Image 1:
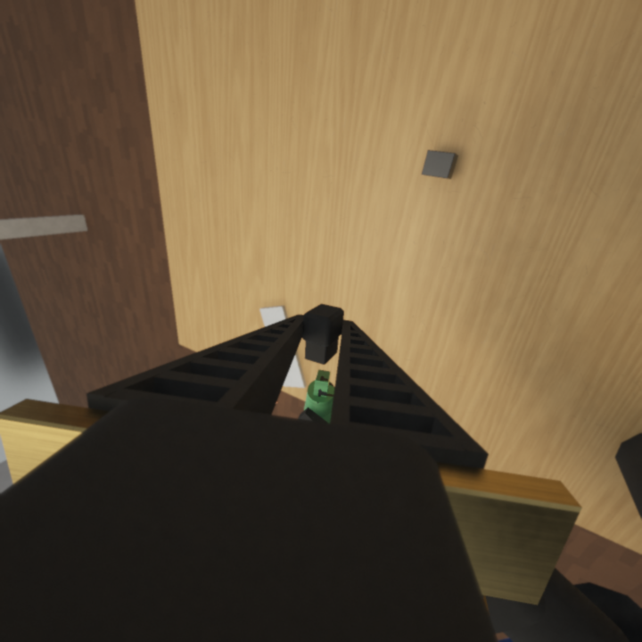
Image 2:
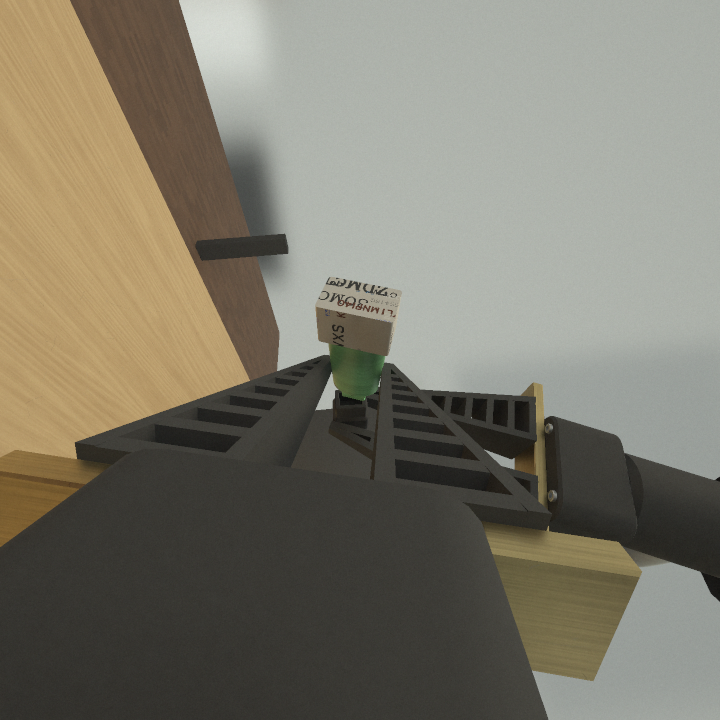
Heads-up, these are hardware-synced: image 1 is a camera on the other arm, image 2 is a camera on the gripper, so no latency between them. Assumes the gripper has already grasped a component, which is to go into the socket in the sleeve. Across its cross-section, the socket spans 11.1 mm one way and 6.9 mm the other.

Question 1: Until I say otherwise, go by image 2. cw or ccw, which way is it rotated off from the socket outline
cw
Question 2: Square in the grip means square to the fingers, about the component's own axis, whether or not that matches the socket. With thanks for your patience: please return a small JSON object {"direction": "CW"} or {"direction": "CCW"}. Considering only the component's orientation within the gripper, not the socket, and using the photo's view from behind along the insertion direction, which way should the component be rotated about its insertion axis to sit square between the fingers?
{"direction": "CCW"}
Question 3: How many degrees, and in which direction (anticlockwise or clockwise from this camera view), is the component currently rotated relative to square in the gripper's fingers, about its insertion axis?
7°, clockwise
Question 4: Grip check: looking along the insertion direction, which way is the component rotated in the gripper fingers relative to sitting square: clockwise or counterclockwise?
Clockwise
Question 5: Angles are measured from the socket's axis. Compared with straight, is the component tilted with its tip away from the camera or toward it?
It's tilted with its tip toward the camera.
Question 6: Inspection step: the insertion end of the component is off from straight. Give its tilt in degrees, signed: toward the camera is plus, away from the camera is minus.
3°
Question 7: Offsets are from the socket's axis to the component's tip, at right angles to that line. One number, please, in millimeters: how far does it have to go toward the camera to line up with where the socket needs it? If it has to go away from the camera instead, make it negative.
-2 mm
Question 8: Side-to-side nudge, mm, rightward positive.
-2 mm
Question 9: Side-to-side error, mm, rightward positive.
2 mm
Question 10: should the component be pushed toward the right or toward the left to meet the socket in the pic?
toward the left
